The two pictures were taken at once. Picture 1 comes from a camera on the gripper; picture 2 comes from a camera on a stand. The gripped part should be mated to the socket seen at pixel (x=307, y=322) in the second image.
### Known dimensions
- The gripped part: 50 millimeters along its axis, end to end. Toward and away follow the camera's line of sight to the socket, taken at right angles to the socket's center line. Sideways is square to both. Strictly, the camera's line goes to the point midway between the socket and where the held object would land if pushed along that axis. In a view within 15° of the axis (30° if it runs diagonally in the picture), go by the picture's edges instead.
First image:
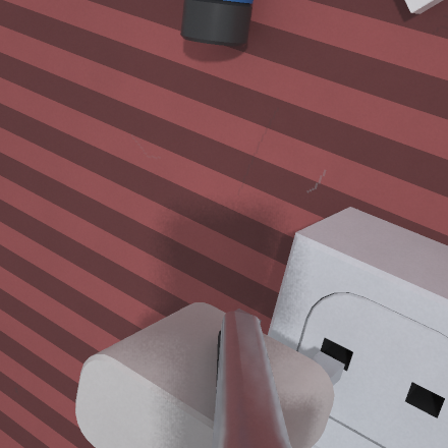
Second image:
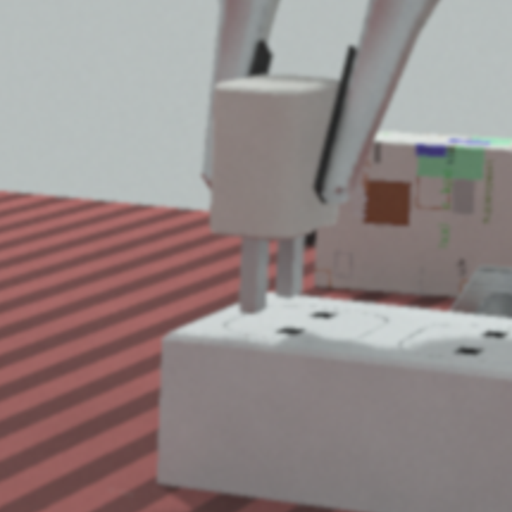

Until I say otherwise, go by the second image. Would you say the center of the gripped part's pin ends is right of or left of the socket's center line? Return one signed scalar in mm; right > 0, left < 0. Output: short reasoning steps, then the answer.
Tip at (270, 303), socket at (307, 322)
Gap along the axis ≈ 7.5 mm
Pushed straight in, it lands at (269, 337)
Its miss has a component of 36.9 px left
Scale that way ≈ 4.41 px/mm
Offset = 36.9 / 4.41 = 8.4 mm
=> -8.4
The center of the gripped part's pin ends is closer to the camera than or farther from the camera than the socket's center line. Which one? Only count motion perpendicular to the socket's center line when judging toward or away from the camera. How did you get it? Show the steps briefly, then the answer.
The second image: tip at (270, 303), socket at (307, 322)
The first image: tip at (288, 341), socket at (378, 376)
Let g be the gap along the axis, d the offset away from the second image's camera, and s the offset to the right in the second image
s ≈ -8.4 mm
In the second image it looks 3.8 mm out along the axis: 0.98 g + 0.19 d = 3.8
In the first image it looks -19.5 mm across the axis (right is positive): 0.77 d + 0.64 s = -19.5
Solving: g = 7.4 mm, d = -18.3 mm
=> closer
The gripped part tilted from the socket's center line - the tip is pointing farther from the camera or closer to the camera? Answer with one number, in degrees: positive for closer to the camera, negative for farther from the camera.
0
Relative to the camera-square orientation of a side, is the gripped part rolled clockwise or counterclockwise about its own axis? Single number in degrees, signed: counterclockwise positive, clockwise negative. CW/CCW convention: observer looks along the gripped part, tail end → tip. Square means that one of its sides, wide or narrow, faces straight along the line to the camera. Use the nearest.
-21
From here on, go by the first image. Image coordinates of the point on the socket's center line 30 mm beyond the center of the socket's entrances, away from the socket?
(322, 436)
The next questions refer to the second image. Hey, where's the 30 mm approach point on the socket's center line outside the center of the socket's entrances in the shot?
(312, 194)
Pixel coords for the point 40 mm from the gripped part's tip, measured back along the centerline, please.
(278, 125)
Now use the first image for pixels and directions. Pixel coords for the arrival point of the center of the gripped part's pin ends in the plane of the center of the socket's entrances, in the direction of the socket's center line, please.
(303, 331)
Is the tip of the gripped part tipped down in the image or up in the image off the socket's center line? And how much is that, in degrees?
0°
